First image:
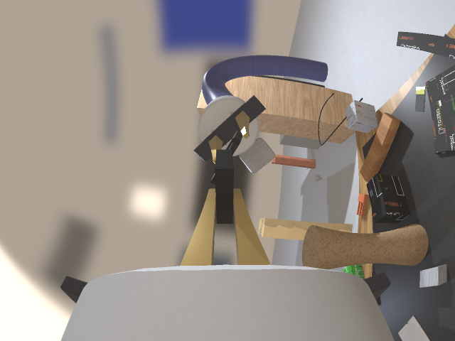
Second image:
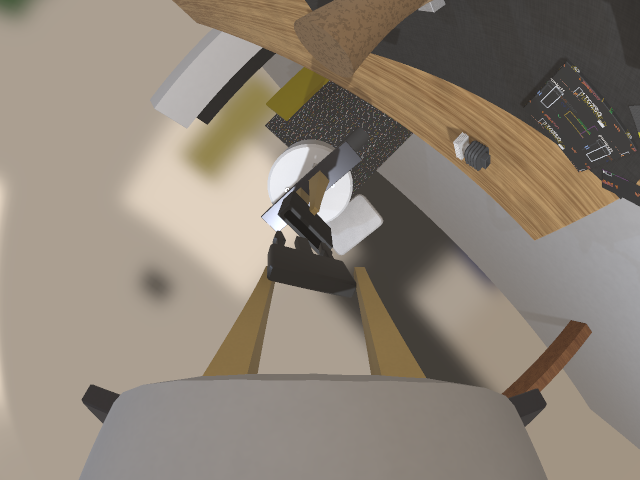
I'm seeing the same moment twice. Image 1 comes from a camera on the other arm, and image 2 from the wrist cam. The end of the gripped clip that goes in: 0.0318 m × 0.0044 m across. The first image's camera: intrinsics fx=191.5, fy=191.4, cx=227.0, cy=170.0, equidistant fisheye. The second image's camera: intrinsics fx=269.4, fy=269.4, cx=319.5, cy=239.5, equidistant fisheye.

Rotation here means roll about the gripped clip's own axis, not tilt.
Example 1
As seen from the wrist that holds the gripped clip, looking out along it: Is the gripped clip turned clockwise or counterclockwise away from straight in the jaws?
clockwise

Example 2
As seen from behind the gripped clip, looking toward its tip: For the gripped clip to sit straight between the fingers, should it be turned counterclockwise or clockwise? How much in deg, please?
counterclockwise, 18 degrees

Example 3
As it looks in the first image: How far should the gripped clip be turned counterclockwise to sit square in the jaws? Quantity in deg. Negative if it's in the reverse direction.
-18

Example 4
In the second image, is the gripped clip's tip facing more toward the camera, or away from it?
away
